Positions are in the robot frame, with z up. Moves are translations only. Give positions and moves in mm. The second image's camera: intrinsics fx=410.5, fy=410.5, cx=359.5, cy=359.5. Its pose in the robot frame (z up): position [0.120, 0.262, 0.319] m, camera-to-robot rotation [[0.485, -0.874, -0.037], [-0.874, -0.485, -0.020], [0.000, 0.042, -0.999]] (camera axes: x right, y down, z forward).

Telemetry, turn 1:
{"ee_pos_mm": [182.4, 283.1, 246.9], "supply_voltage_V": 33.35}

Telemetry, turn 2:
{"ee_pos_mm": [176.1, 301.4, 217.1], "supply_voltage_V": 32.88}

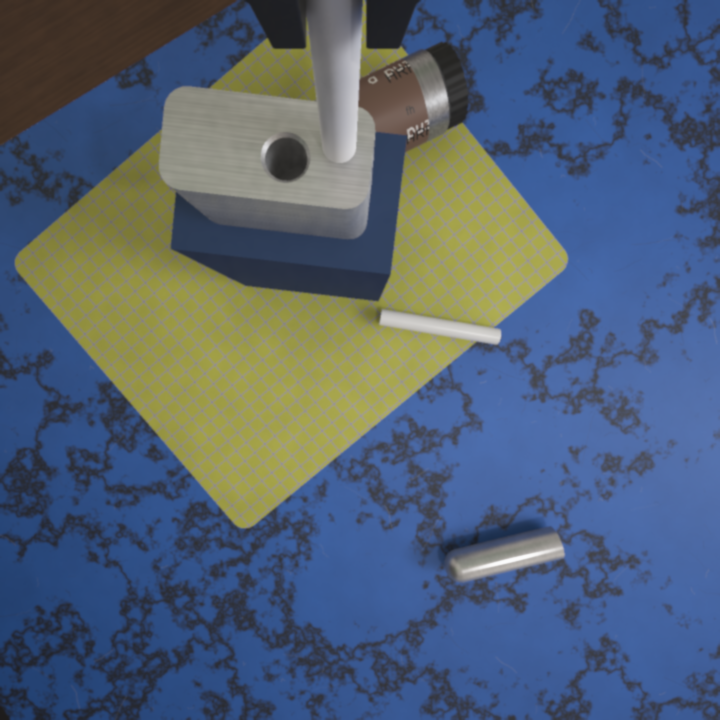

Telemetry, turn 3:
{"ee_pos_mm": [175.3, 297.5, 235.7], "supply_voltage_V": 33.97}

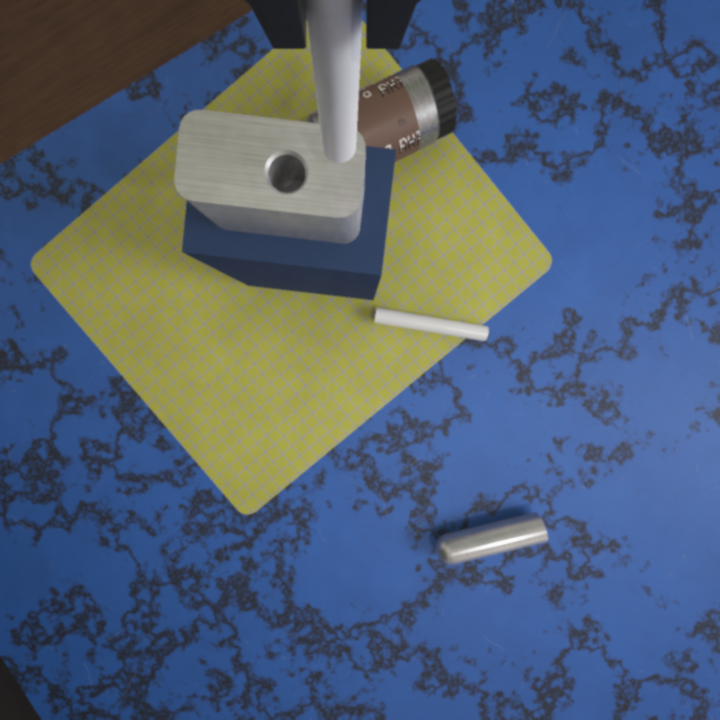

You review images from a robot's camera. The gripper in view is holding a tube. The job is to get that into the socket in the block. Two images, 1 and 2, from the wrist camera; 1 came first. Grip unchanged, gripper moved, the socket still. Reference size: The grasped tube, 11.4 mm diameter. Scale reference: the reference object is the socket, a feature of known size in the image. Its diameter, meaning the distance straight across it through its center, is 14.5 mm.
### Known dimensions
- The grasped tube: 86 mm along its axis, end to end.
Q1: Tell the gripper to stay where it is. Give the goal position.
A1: [175.3, 297.5, 235.7]

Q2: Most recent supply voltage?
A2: 33.97 V

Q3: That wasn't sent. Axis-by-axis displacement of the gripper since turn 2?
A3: [-0.8, -3.9, 18.6]
